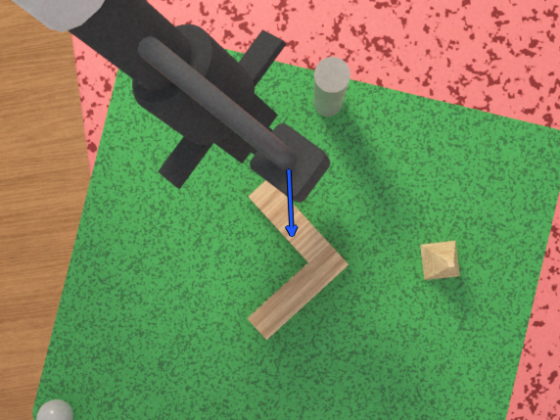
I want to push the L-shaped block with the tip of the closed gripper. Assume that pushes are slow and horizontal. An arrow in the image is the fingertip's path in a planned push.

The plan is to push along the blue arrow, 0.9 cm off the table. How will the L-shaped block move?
It slides, and turns counterclockwise by about 15° (seen from above).
